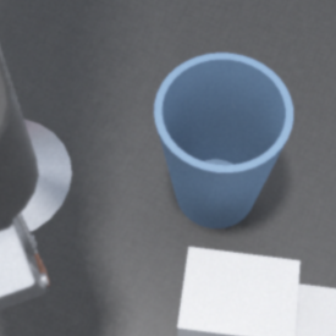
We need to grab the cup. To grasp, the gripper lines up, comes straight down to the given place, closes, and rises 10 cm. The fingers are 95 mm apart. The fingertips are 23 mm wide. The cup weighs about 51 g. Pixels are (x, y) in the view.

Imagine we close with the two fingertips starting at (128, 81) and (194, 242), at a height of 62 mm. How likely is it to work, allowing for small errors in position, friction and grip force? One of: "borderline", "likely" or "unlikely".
borderline
